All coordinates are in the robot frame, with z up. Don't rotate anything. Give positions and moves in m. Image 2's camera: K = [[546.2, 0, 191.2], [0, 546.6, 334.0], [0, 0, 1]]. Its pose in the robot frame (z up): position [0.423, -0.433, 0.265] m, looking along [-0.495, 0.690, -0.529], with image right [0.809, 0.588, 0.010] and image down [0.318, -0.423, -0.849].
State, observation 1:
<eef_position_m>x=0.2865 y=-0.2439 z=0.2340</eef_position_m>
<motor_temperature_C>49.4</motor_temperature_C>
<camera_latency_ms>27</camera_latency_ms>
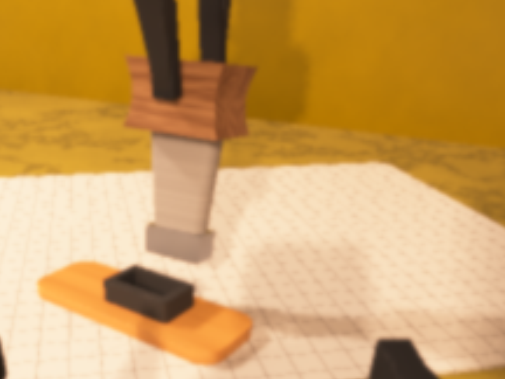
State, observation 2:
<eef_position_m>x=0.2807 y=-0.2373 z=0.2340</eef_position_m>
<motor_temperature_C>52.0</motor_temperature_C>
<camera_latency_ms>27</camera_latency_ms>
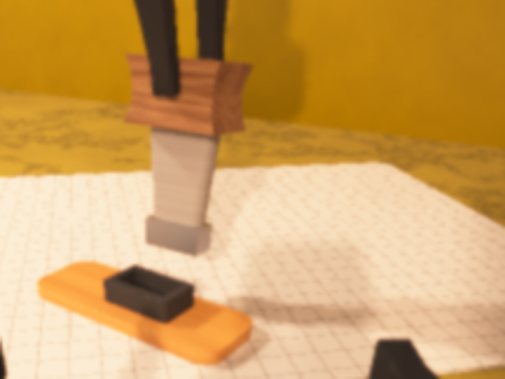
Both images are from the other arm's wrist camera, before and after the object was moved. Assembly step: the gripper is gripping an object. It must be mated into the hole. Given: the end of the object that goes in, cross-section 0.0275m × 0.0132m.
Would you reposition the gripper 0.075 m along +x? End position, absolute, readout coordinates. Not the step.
x=0.3557 y=-0.2373 z=0.2340
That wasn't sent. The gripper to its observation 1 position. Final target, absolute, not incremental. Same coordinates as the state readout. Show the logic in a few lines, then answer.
Now at x=0.2807 y=-0.2373 z=0.2340
Move by x=0.0058 y=-0.0066 z=0.0000
x: 0.2807 + 0.0058 = 0.2865
y: -0.2373 - 0.0066 = -0.2439
z: 0.2340 + 0.0000 = 0.2340
Answer: x=0.2865 y=-0.2439 z=0.2340
